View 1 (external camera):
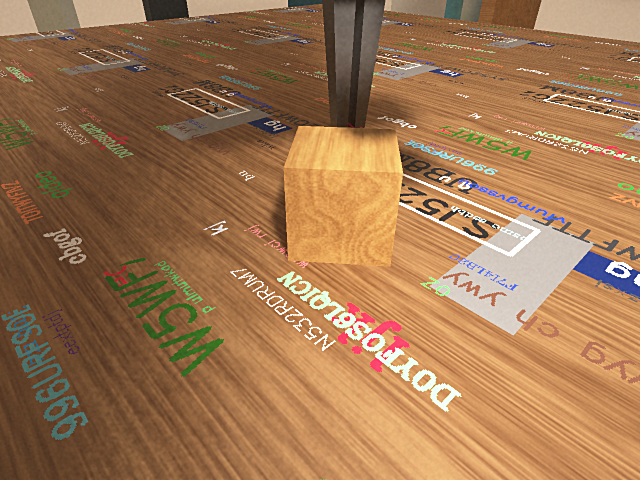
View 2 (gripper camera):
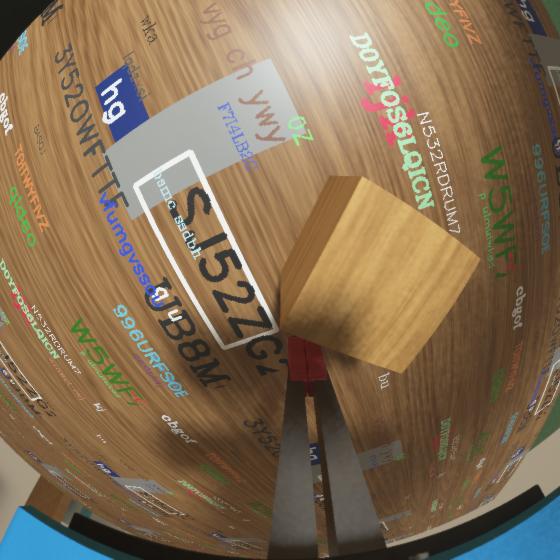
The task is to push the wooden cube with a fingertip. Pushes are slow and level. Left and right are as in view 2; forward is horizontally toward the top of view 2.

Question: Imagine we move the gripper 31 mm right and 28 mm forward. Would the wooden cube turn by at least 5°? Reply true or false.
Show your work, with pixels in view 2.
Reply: The push goes from [303, 345] to [372, 292].
In view 2, it goes mostly right.
The center of mass is at [367, 265]. Projected to the push's height, it's at [357, 255].
The push's line passes below the center of mass.
Pushing right, below the center of mass, turns it counterclockwise.
Answer: true

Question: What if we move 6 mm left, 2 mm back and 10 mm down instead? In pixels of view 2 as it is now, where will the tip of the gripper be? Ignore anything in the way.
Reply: [289, 337]

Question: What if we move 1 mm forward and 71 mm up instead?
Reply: [318, 481]

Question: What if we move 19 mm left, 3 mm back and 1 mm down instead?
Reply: [263, 348]

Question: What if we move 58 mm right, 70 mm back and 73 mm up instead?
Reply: [413, 520]
